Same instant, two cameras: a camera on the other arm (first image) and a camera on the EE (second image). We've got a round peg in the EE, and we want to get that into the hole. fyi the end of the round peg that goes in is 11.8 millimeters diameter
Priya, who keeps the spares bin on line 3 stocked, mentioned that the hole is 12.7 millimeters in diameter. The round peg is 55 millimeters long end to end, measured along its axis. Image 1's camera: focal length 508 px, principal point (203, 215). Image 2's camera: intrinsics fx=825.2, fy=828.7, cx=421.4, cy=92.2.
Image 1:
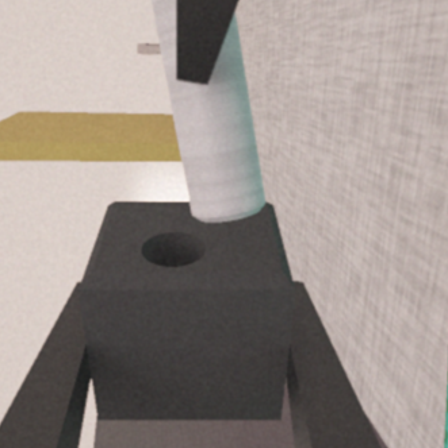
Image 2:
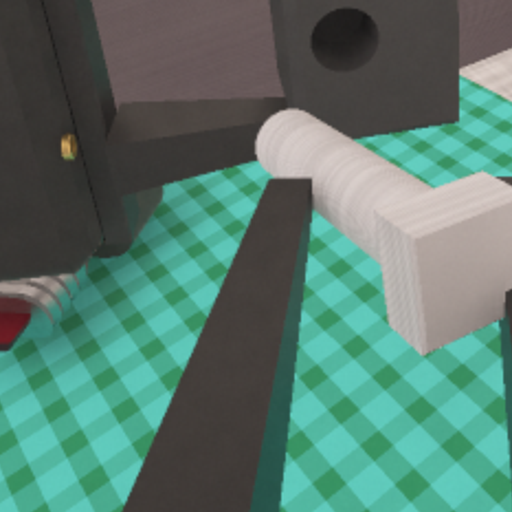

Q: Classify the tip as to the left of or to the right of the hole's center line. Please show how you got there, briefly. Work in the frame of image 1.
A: Tip at (229, 213), hole at (173, 248)
Gap along the axis ≈ 15.4 mm
Pushed straight in, it lands at (227, 291)
Its miss has a component of 53.4 px to the right
Scale that way ≈ 5.43 px/mm
Offset = 53.4 / 5.43 = 9.8 mm
Answer: right

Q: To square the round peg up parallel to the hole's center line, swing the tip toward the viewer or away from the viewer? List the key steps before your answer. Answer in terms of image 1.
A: If it were straight, the round peg would be seen about 61° from end-on
It's seen about 78° from end-on
Its rear end leans 78 - 61 = 17° away from the viewer, so its tip points toward the viewer
Answer: away

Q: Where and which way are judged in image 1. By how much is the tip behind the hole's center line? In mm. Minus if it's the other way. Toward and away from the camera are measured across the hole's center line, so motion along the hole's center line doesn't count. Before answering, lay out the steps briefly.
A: Image 1: tip at (229, 213), hole at (173, 248)
Image 2: tip at (287, 141), hole at (345, 40)
Let g be the gap along the axis, d the offset away from image 1's camera, and s the offset to the right in image 1
s ≈ 9.8 mm
In image 1 it looks 5.2 mm out along the axis: 0.84 g + 0.54 d - 0.03 s = 5.2
In image 2 it looks -16.2 mm across the axis (right is positive): 0.95 d - 0.32 s = -16.2
Solving: g = 15.4 mm, d = -13.8 mm
Answer: -13.8

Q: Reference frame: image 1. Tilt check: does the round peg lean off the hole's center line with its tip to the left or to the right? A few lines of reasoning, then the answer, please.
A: Tip at (229, 213)
10 mm back along its center line: (218, 151)
If it were straight, that would be at (231, 154)
The difference has a component of 11.7 px to the left
At about 6.62 px/mm, that's 11.7 / 6.62 = 1.8 mm
Its rear end leans asin(1.8 / 10) = 10° that way, so its tip points to the right
Answer: right

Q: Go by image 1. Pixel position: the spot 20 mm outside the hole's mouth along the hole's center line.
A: (170, 153)

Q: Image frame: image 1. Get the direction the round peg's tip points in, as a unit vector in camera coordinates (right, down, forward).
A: [0.18, 0.96, 0.21]

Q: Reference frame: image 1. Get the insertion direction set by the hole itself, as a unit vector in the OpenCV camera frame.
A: [0.00, 0.87, 0.49]

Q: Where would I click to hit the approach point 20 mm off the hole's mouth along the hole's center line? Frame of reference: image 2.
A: (368, 89)

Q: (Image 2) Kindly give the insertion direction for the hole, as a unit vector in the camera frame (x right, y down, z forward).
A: [-0.27, -0.45, 0.85]

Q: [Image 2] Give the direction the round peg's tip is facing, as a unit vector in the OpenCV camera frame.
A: [-0.52, -0.22, 0.83]

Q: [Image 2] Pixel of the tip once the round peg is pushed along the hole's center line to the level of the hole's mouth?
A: (276, 100)
